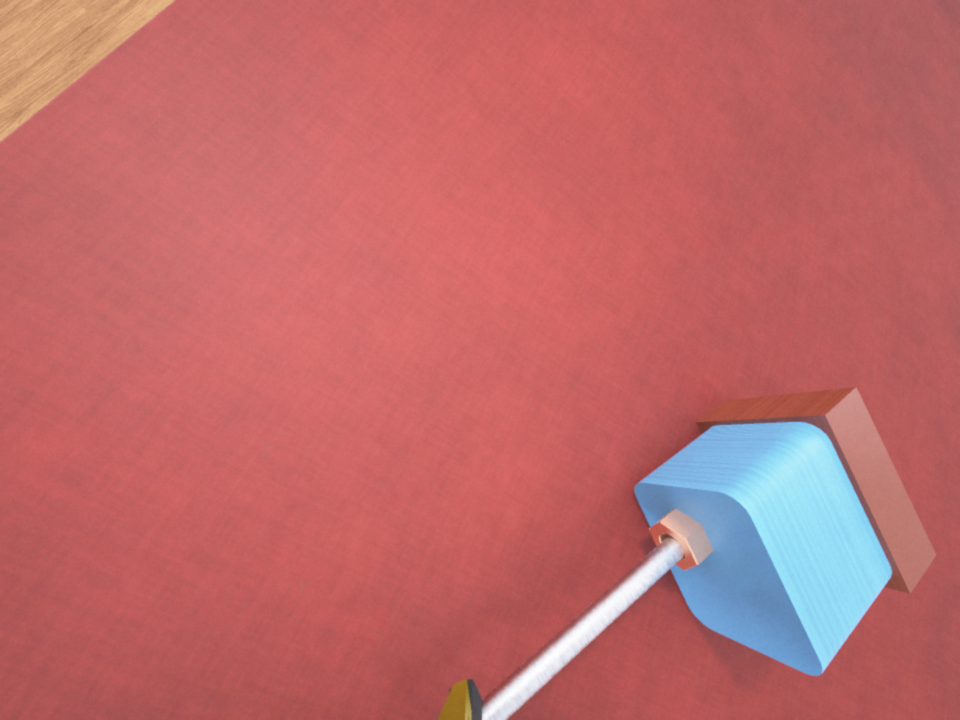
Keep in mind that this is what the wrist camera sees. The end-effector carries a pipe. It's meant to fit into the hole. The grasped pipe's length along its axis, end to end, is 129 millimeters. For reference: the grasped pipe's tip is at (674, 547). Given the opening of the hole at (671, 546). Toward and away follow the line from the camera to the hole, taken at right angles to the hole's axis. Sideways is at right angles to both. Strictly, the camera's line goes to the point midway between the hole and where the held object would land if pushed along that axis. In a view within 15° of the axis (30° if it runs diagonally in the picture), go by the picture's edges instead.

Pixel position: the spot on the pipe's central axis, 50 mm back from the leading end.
(563, 646)
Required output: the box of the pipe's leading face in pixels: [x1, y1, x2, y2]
[665, 537, 684, 556]
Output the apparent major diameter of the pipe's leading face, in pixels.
25 px
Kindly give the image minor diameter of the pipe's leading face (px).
11 px
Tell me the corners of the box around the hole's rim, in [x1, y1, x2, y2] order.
[659, 533, 684, 559]
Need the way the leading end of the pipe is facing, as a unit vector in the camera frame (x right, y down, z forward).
[0.83, -0.40, 0.40]
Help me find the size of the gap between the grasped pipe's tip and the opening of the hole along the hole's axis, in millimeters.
0.2 mm
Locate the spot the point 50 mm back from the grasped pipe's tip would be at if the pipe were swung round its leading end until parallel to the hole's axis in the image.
(563, 646)
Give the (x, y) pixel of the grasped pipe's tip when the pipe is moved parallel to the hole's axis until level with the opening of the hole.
(675, 546)
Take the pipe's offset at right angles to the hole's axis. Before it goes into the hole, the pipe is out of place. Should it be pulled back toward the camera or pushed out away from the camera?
Pushed out
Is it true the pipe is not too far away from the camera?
Yes
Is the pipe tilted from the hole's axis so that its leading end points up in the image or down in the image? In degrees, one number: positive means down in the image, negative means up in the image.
0
